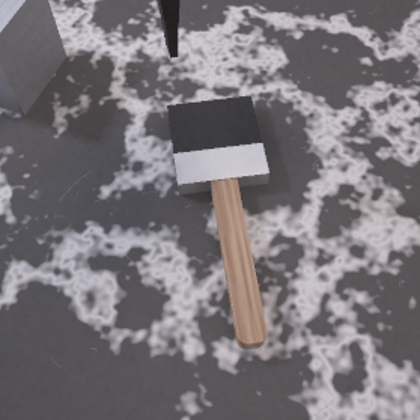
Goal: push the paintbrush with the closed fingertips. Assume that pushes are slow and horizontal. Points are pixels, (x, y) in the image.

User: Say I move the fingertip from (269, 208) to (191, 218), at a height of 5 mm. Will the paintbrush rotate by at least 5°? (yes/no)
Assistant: yes
